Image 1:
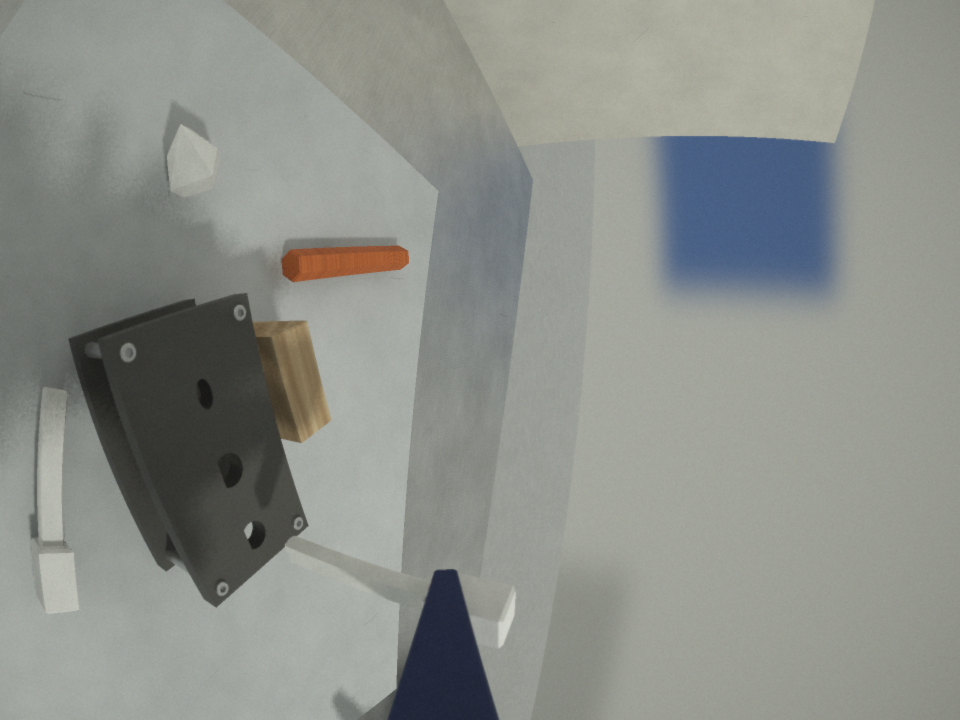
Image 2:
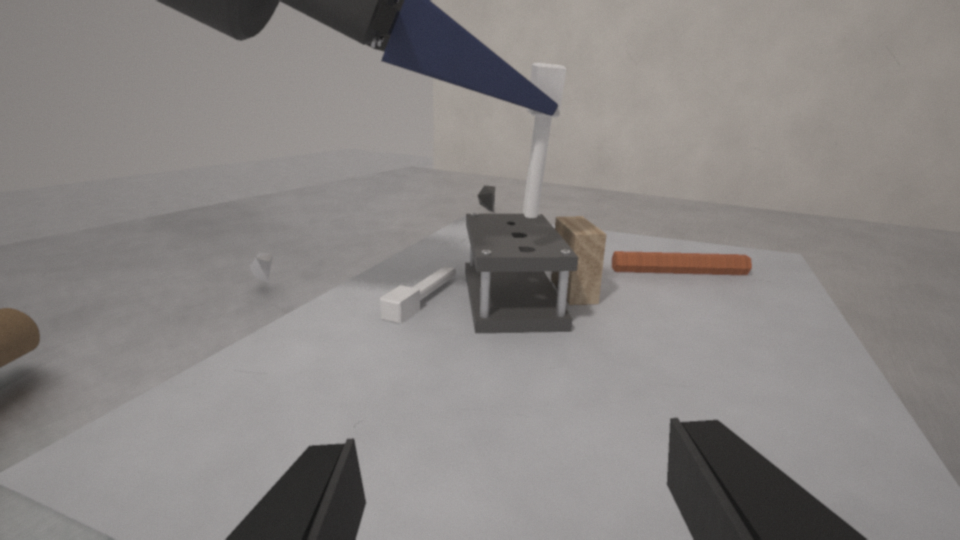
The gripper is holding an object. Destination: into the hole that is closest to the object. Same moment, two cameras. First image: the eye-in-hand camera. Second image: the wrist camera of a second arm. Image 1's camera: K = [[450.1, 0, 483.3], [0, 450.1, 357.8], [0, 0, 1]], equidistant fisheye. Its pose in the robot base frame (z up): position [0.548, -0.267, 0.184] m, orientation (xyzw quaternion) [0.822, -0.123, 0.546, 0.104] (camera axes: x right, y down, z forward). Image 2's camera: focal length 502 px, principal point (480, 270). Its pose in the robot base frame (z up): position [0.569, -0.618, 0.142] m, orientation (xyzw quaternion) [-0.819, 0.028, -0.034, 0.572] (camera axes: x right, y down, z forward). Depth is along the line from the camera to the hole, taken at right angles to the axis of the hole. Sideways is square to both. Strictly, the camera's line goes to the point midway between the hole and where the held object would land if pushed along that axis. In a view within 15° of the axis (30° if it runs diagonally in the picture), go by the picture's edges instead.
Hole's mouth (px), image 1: (254, 535)
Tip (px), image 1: (291, 548)
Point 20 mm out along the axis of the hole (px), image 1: (292, 551)
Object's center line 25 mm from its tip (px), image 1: (353, 572)
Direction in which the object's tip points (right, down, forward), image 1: [-0.95, -0.10, 0.31]
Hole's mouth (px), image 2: (525, 249)
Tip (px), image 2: (528, 215)
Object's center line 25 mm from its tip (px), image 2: (535, 168)
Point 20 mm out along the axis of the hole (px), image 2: (527, 213)
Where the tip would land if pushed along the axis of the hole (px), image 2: (526, 249)
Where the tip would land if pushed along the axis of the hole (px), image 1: (256, 533)
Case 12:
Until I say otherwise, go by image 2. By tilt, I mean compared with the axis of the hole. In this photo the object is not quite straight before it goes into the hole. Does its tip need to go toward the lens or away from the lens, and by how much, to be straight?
Toward the lens, 4°
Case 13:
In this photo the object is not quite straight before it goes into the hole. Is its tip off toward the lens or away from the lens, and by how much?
Away from the lens, 4°
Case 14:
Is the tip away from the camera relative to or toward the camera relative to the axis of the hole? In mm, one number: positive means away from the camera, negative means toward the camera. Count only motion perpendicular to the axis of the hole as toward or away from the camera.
0
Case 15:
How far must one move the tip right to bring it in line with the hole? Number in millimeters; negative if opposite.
-1
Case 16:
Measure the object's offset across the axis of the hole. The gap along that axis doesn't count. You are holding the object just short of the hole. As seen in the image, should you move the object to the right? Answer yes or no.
No
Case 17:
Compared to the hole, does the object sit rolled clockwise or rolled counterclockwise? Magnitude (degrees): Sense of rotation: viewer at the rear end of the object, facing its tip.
1° counterclockwise
